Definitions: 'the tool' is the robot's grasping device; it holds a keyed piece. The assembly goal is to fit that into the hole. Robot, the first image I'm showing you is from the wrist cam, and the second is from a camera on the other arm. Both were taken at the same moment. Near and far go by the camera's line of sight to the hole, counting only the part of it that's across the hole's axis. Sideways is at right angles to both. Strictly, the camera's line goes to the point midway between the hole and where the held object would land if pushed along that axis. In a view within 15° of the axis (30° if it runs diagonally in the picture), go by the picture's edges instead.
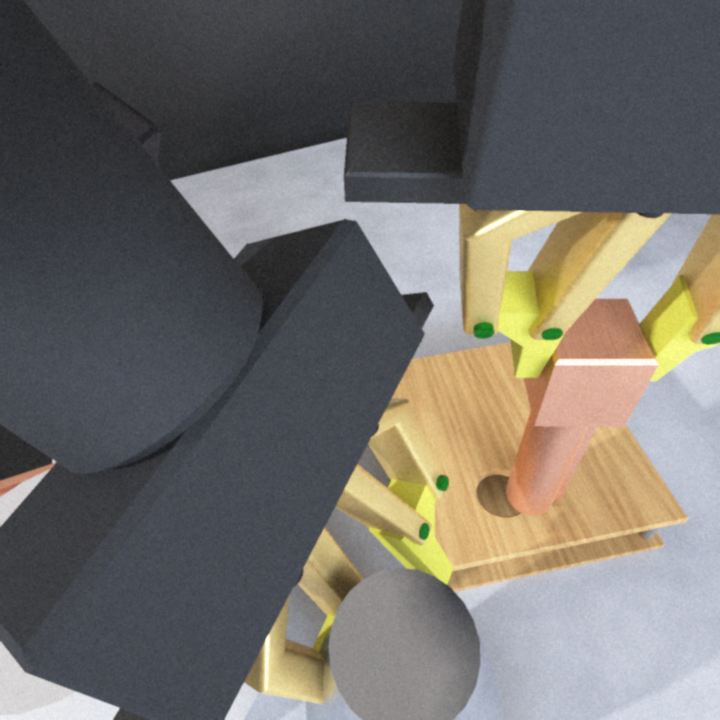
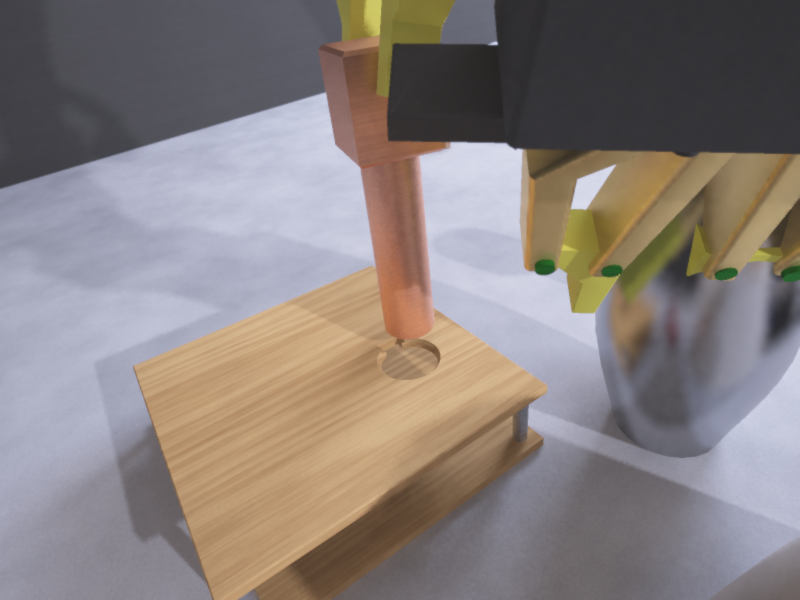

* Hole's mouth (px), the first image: [501, 492]
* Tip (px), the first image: [528, 495]
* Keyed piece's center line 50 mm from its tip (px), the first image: [558, 418]
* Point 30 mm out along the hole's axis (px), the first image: [514, 451]
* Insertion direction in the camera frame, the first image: [0.06, 0.68, 0.73]
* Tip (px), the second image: [409, 325]
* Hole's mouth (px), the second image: [408, 358]
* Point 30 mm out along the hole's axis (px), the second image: [399, 283]
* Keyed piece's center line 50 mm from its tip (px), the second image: [393, 190]
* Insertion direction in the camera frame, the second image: [0.11, 0.83, 0.54]
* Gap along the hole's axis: 7 mm
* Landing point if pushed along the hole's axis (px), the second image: [411, 340]
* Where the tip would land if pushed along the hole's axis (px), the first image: [525, 503]
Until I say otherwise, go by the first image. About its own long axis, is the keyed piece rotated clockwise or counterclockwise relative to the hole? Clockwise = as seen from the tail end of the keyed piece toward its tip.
Clockwise
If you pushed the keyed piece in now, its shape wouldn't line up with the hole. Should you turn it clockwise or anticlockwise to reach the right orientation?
Turn it anticlockwise.
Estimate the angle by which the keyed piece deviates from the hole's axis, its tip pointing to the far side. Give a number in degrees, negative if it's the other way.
0.0
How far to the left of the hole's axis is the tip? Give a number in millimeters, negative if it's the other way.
-10
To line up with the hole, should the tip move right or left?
Left
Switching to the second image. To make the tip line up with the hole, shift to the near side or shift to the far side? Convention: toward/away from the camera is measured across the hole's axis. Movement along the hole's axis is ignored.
Near side
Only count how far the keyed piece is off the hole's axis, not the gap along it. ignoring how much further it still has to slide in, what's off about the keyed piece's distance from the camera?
it's too far
